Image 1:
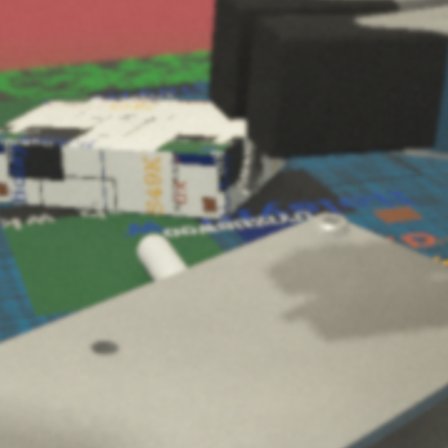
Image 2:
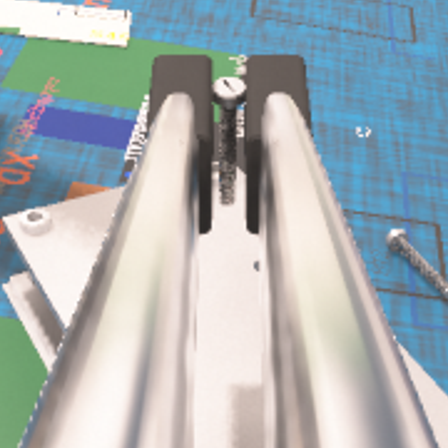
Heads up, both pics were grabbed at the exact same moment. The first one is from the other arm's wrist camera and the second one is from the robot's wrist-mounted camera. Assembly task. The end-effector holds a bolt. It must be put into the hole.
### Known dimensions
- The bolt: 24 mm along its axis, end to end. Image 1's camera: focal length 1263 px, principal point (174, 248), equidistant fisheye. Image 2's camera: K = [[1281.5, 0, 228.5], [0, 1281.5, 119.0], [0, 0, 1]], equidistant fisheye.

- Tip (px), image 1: (247, 191)
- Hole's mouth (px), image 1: (104, 347)
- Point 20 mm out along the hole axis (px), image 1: (109, 230)
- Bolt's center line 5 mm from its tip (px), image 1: (254, 158)
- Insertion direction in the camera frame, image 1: [-0.06, 0.90, 0.44]
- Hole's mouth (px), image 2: (264, 266)
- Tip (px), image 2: (226, 201)
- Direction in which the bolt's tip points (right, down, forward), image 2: [-0.02, 0.79, 0.61]
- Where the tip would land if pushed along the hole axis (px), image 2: (227, 326)
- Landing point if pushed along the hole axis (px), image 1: (232, 357)
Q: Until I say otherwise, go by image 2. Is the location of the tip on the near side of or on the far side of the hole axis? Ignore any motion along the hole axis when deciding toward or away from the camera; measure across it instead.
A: Near side
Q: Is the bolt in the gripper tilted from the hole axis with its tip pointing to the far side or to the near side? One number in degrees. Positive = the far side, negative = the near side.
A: 7.2
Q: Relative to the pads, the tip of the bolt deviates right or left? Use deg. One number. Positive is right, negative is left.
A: -0.9
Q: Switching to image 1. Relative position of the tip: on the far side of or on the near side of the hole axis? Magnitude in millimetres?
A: 0.4 mm to the near side
